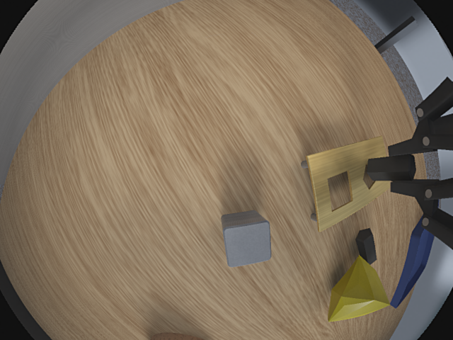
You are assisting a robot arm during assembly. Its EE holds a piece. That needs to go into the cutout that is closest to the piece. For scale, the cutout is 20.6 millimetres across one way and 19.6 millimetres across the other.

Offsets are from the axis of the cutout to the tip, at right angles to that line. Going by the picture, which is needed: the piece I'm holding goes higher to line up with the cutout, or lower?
lower

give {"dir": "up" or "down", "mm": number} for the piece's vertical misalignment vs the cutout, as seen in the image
{"dir": "up", "mm": 5.5}
